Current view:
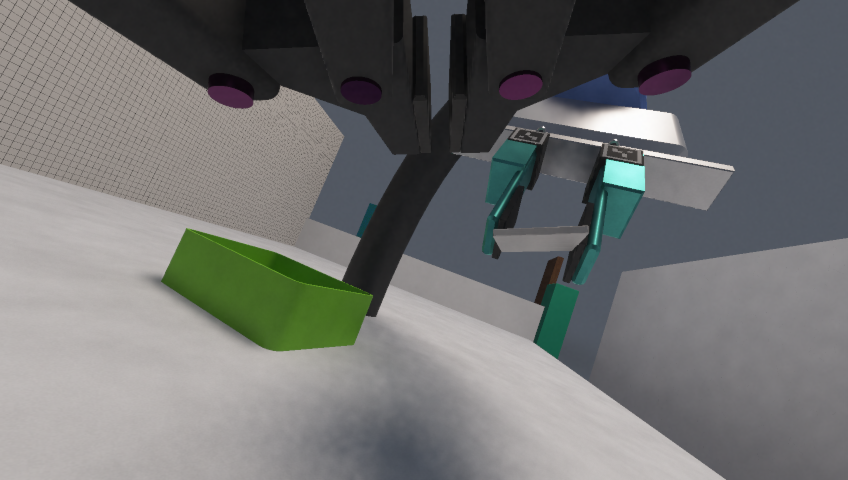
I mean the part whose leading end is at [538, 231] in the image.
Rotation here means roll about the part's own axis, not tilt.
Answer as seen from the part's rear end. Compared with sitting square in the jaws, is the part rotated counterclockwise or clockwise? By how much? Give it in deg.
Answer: clockwise, 20 degrees
